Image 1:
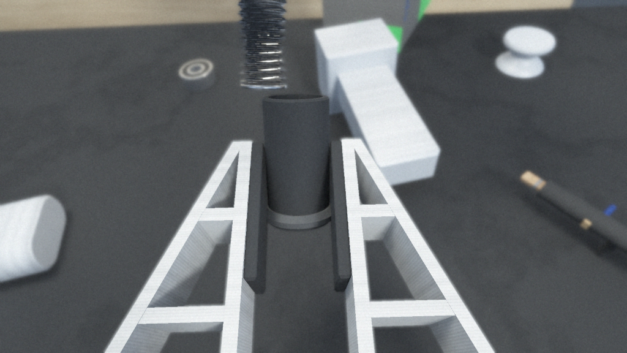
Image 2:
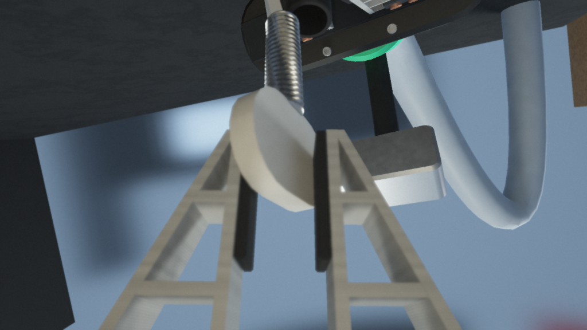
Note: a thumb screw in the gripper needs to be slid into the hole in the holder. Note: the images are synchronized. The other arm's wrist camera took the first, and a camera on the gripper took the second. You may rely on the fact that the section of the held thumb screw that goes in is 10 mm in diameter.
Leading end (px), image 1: (263, 87)
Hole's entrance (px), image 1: (295, 96)
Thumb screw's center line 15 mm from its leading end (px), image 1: (262, 9)
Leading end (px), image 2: (282, 24)
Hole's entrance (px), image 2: (308, 20)
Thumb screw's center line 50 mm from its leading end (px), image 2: (285, 181)
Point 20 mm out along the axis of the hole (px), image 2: (309, 74)
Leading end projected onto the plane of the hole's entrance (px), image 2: (282, 20)
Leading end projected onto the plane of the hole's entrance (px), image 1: (264, 95)

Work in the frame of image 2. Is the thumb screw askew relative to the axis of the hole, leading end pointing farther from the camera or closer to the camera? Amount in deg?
Farther, 1°

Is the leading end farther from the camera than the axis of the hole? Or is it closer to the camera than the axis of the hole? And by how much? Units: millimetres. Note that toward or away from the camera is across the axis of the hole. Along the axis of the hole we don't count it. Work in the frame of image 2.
0 mm

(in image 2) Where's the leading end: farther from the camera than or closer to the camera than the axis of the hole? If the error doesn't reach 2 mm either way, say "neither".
neither

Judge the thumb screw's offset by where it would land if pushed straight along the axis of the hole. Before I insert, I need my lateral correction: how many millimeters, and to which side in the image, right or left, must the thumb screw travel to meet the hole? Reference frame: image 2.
8 mm, right

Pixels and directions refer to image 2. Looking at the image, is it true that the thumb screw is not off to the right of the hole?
Yes
